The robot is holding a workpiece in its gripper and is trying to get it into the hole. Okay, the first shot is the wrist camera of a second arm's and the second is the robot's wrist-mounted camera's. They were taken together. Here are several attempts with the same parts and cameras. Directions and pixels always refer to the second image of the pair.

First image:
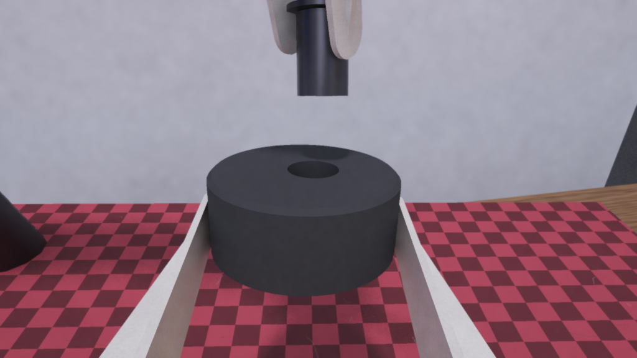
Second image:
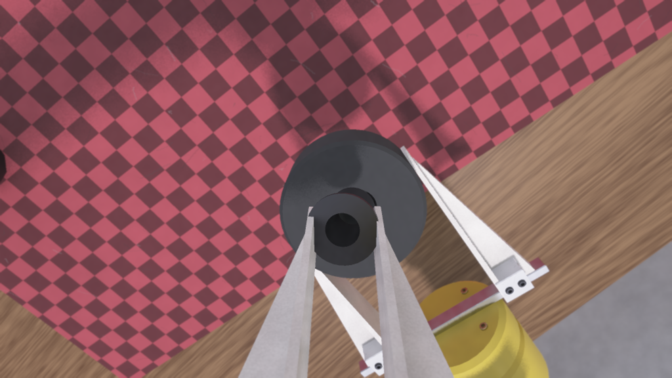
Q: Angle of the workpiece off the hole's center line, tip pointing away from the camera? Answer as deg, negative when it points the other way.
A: +8
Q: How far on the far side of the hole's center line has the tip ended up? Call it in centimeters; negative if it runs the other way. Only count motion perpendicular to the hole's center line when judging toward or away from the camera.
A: -0.93
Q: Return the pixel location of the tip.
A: (352, 209)
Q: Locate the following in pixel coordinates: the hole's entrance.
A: (356, 208)

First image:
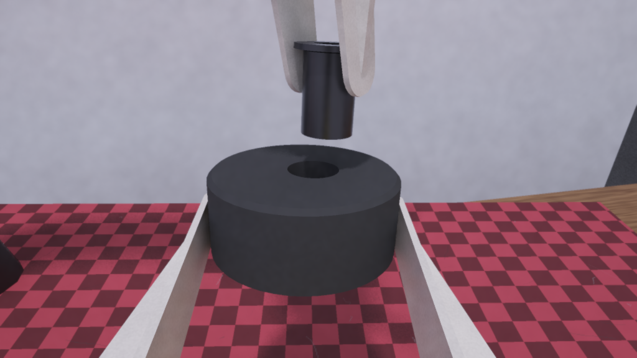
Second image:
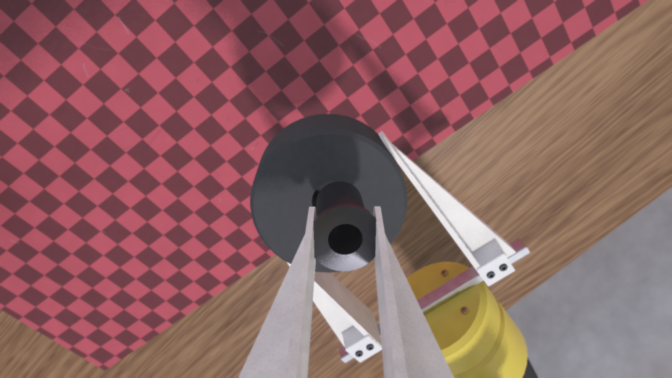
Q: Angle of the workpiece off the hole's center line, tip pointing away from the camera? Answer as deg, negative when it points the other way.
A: 0
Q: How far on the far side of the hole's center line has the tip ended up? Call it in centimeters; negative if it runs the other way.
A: -0.52
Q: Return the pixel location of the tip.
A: (339, 202)
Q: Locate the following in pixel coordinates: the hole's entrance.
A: (333, 201)

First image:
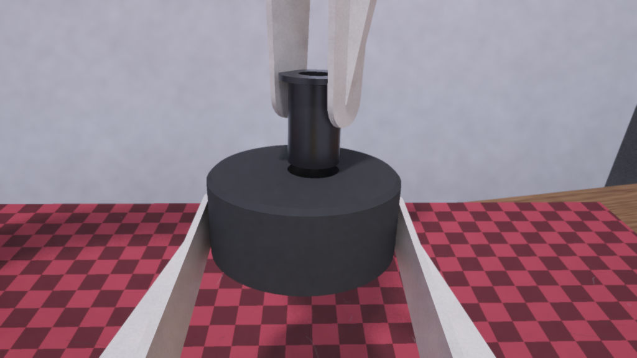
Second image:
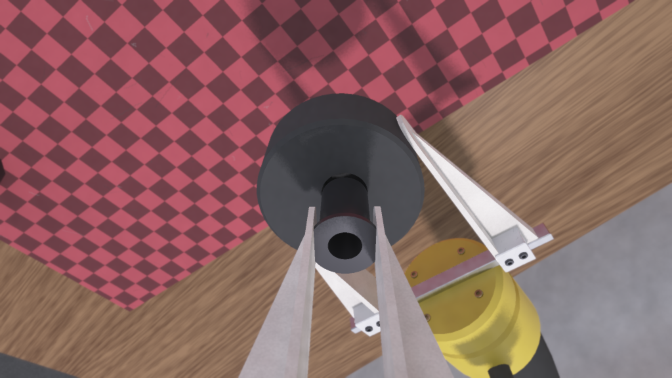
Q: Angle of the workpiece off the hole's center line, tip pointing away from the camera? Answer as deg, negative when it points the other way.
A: 0
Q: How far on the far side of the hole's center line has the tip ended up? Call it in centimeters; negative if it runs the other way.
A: 0.00
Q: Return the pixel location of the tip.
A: (344, 197)
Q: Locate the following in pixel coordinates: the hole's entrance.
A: (344, 193)

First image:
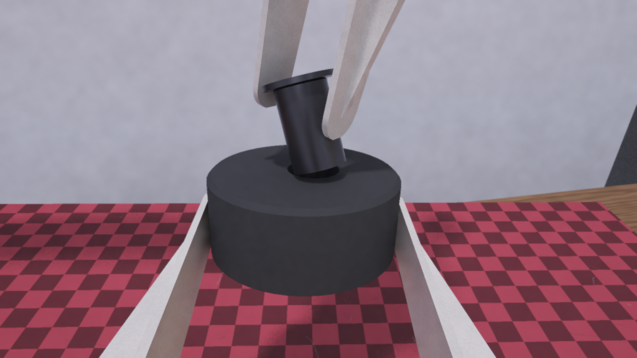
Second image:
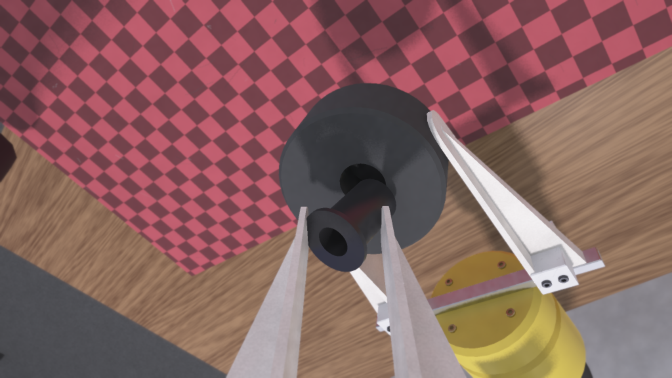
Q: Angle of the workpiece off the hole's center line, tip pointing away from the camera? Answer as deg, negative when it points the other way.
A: -5
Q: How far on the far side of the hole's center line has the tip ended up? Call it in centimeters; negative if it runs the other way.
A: +0.29
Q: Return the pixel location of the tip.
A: (374, 199)
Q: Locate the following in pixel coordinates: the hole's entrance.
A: (362, 184)

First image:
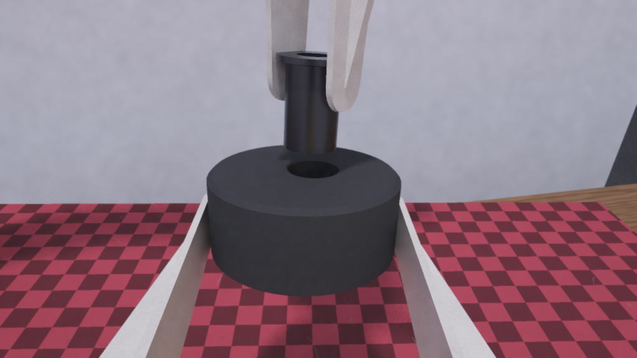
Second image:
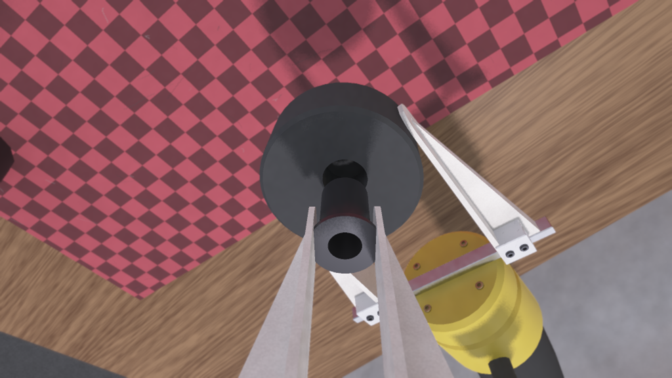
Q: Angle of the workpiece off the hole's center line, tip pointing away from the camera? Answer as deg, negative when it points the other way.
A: 0
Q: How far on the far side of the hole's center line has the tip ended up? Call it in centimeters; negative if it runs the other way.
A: +0.28
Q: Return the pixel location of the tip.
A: (344, 197)
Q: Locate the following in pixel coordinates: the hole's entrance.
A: (345, 179)

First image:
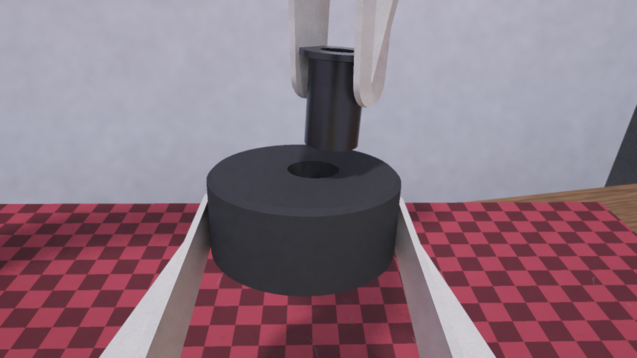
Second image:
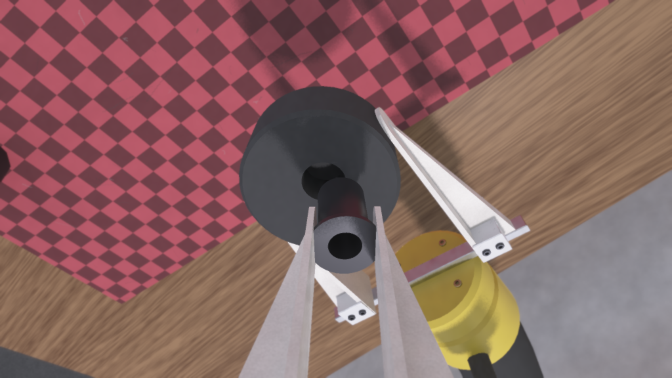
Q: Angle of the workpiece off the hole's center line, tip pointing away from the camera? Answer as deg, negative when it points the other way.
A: 0
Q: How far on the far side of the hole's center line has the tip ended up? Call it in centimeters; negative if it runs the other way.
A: 0.00
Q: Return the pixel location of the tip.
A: (341, 197)
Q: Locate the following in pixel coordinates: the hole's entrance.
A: (323, 182)
